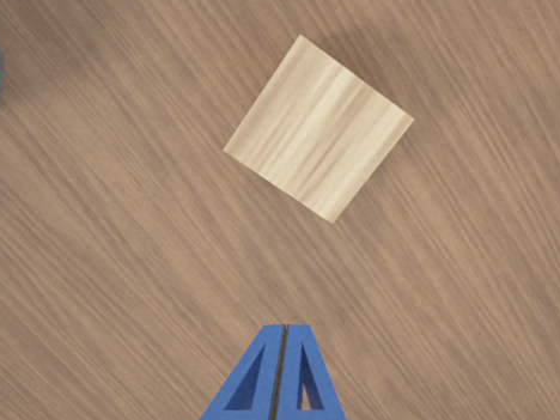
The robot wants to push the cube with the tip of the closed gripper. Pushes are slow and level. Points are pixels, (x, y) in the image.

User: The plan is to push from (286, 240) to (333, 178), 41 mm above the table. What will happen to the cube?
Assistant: It slides, and turns counterclockwise by about 25° (seen from above).
